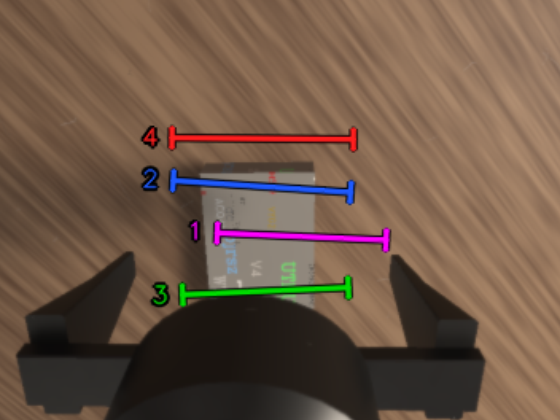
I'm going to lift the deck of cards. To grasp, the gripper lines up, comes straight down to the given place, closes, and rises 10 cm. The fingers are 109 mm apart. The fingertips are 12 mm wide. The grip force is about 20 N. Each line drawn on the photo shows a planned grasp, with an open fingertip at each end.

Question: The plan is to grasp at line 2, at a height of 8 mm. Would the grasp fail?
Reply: No
